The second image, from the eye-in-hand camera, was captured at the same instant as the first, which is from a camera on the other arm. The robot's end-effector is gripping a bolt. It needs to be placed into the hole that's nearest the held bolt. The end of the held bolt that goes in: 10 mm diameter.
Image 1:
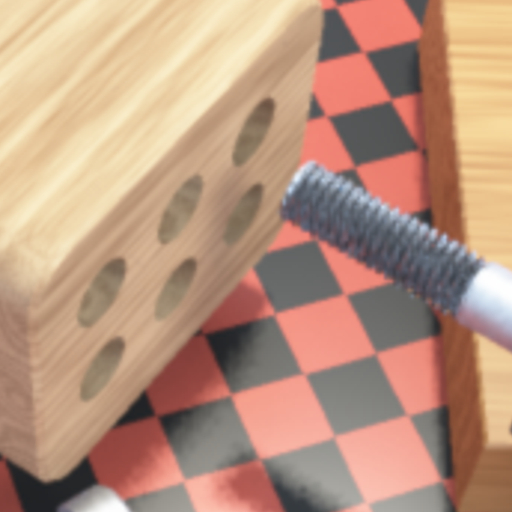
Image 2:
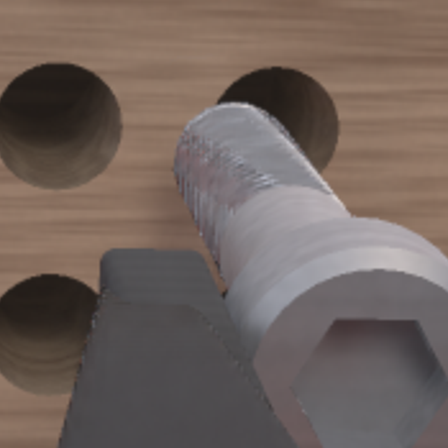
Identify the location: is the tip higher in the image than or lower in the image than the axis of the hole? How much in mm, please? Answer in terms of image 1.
4 mm lower
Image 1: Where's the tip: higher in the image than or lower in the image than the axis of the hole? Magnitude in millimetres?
4 mm lower
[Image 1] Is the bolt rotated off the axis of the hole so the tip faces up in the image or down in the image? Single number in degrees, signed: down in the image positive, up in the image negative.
-1
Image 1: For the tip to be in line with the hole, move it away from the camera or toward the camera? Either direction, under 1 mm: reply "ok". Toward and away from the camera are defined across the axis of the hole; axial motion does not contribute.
Away
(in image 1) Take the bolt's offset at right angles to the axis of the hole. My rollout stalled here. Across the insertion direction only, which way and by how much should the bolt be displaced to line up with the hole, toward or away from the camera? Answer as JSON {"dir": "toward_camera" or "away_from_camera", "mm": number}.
{"dir": "away_from_camera", "mm": 3}
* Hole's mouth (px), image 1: [253, 132]
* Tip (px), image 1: [296, 189]
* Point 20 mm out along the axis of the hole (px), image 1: [366, 194]
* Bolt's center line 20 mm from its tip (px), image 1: [412, 255]
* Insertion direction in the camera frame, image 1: [-0.80, -0.52, 0.30]
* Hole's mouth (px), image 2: [274, 131]
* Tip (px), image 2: [232, 160]
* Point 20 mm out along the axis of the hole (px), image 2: [313, 178]
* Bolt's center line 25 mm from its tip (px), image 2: [277, 234]
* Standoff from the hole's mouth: 11 mm
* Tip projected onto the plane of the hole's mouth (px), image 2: [215, 135]
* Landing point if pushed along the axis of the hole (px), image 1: [234, 154]
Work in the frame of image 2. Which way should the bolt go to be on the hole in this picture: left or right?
right
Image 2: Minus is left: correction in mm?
5 mm
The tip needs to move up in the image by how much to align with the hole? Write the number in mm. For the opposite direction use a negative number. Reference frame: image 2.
0
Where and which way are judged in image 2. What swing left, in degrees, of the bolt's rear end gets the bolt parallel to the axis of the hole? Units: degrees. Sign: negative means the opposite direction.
0
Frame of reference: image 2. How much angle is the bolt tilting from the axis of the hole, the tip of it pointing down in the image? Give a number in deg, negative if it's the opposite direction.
-1
